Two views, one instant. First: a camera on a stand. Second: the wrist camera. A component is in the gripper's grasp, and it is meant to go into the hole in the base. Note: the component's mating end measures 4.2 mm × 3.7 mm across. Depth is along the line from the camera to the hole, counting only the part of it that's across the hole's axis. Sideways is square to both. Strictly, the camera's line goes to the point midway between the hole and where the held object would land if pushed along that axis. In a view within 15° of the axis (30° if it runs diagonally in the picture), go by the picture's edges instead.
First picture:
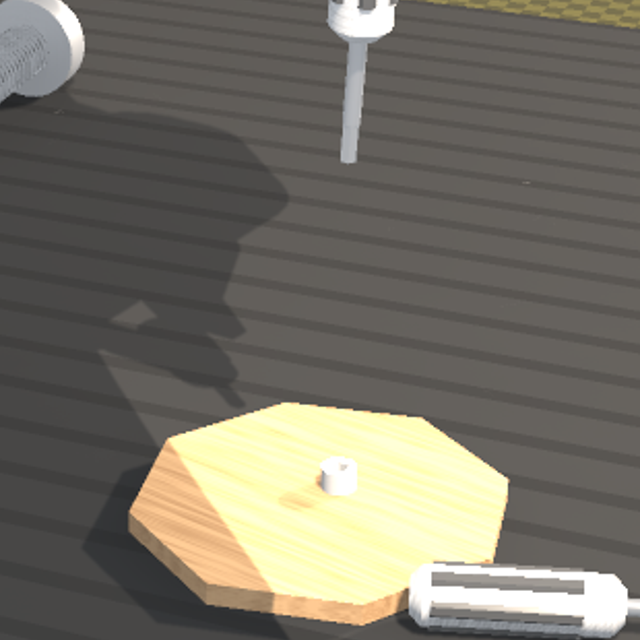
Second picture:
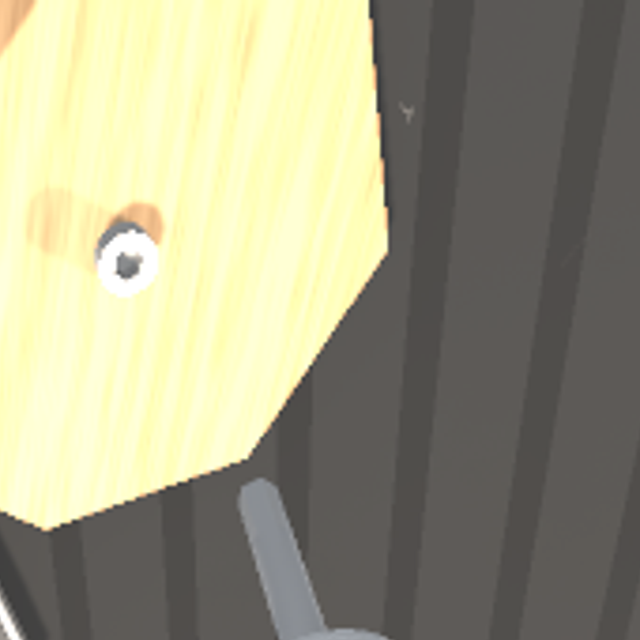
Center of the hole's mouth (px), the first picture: [339, 466]
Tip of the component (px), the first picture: [347, 160]
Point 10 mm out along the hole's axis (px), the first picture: [340, 432]
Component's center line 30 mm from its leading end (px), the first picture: [358, 44]
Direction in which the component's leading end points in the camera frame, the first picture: [-0.05, 0.82, 0.56]
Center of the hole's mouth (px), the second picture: [128, 264]
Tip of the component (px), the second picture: [256, 494]
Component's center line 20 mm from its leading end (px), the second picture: [291, 600]
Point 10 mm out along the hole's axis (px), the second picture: [139, 283]
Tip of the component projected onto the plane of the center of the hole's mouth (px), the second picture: [128, 263]
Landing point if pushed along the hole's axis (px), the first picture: [338, 466]

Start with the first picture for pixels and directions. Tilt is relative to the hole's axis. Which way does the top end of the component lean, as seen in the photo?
Right

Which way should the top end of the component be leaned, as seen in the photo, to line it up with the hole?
Left

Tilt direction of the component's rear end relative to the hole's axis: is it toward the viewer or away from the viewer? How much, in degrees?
Toward, 5.2°

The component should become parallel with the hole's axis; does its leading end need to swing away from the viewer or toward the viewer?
Toward

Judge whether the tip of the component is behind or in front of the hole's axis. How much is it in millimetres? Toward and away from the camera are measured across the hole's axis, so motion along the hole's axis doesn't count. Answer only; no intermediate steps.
0.0 mm

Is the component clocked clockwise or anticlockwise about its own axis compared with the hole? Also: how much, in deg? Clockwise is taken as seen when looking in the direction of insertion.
Unclear from this view: probably between 9.0° clockwise and 22.0° anticlockwise. I'd look again from closer, or from another side.

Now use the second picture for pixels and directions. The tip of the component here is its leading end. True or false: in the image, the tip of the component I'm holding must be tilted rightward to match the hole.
False
